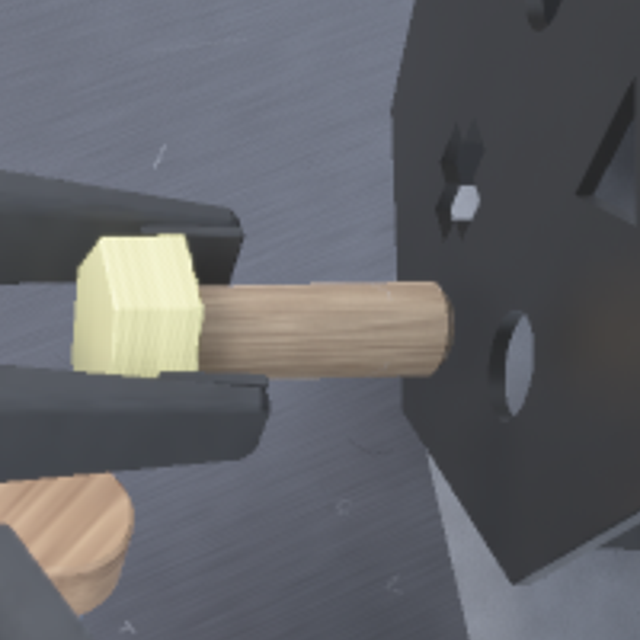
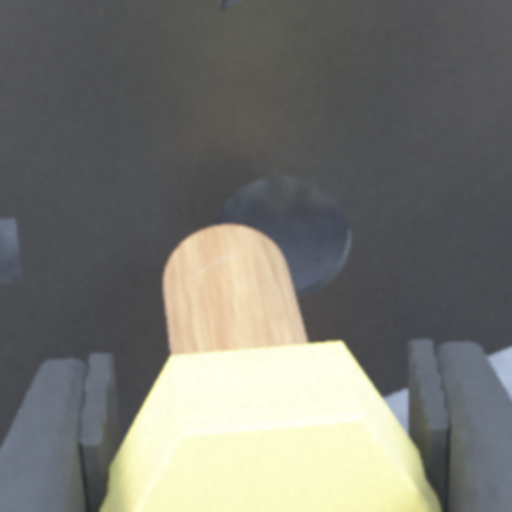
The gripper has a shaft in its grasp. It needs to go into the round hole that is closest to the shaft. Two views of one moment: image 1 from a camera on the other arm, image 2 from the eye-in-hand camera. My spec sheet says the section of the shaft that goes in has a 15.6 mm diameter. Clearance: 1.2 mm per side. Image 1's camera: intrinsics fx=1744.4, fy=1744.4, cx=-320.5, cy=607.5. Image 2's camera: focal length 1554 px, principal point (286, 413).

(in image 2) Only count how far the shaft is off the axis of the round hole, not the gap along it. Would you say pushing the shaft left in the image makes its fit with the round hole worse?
Yes
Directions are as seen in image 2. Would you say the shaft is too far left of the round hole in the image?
Yes
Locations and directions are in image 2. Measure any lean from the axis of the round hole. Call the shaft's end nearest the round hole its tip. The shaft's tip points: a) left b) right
a
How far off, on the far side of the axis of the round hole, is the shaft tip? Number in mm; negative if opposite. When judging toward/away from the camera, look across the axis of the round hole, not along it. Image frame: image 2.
-0.4
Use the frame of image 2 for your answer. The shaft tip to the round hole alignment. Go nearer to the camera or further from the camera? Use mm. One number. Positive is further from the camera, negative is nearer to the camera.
0.4
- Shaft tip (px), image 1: (439, 328)
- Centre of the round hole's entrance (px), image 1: (510, 365)
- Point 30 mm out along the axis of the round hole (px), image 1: (322, 358)
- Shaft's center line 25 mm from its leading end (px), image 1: (288, 331)
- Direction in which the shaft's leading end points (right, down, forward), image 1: [1.00, -0.02, -0.01]
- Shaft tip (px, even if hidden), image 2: (225, 275)
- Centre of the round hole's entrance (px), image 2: (281, 240)
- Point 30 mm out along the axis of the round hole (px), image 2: (290, 356)
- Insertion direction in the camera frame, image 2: [-0.04, -0.54, 0.84]
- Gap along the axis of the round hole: 10.1 mm
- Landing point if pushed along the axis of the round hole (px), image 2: (224, 239)
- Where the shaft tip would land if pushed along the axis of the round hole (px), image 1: (501, 330)
